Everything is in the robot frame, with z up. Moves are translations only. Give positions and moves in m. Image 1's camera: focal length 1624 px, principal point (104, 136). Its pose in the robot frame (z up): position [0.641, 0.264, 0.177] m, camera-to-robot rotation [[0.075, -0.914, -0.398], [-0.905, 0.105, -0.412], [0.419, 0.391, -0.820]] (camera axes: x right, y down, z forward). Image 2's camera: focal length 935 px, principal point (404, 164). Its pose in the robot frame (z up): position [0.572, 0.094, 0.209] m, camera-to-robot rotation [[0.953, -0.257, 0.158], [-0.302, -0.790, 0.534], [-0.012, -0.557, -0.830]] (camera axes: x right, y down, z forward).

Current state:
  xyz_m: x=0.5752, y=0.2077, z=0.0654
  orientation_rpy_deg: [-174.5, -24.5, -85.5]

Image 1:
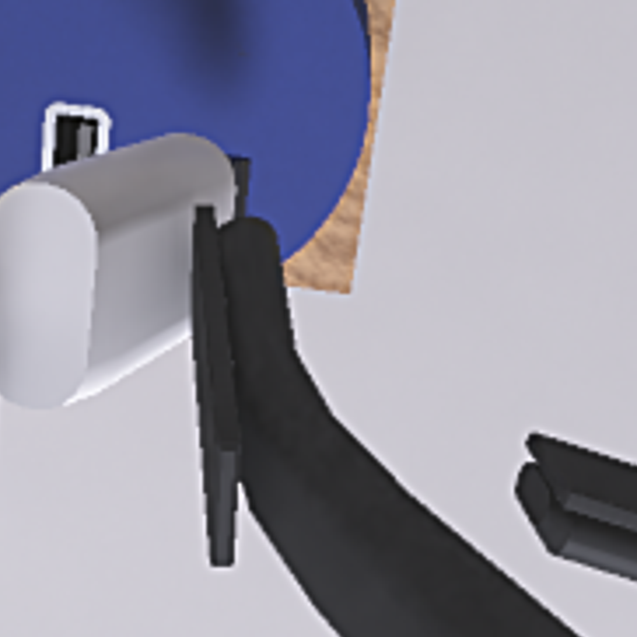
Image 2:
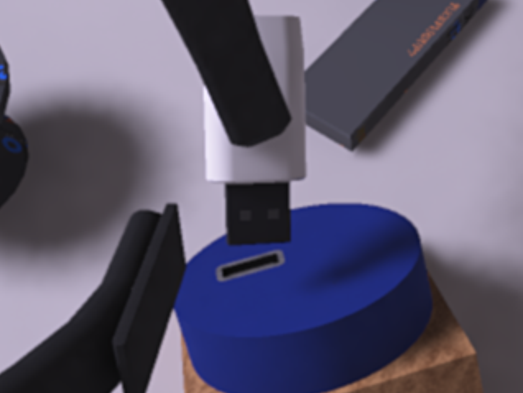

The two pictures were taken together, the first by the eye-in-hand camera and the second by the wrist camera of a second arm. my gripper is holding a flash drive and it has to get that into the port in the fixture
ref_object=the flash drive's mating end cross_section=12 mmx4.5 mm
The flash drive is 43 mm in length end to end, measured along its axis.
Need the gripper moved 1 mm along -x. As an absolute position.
x=0.5742, y=0.2077, z=0.0654
